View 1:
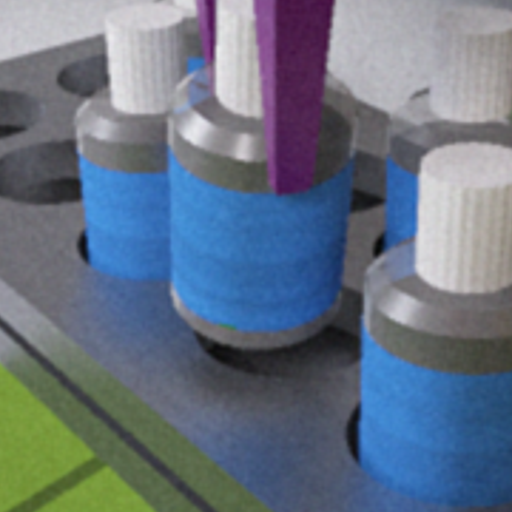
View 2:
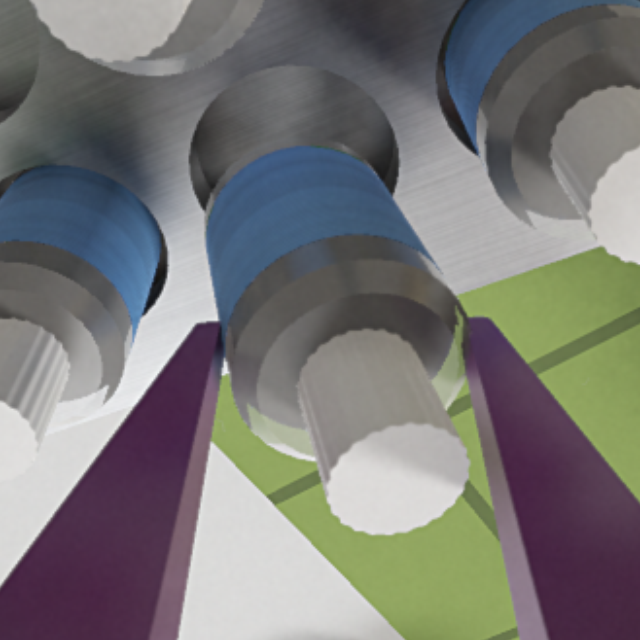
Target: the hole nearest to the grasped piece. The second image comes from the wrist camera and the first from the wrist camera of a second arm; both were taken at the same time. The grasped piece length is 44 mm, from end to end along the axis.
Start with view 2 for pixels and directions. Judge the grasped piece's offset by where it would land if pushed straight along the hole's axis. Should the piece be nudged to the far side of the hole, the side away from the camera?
No

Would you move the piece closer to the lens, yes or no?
Yes

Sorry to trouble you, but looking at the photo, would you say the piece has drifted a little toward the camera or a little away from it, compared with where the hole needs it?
away

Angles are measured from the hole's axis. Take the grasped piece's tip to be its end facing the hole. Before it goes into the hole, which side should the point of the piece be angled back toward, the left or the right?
It should be angled back toward the right.

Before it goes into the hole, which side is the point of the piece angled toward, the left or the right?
It's angled toward the left.
